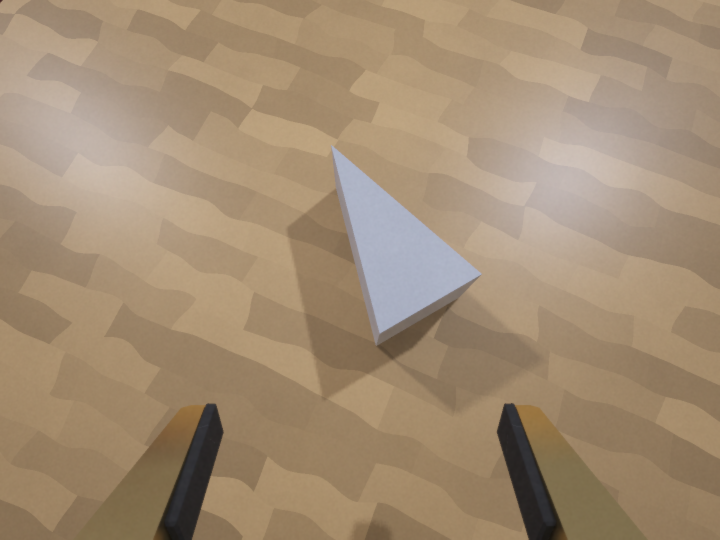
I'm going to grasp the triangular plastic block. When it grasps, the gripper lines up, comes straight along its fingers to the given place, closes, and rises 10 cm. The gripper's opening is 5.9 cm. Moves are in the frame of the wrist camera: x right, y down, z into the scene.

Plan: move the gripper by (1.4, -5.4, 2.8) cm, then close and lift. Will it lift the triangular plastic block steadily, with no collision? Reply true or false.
false

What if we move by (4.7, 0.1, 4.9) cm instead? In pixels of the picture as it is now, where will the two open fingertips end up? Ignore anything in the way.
(413, 369) and (596, 369)

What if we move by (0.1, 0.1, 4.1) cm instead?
(264, 374) and (459, 374)
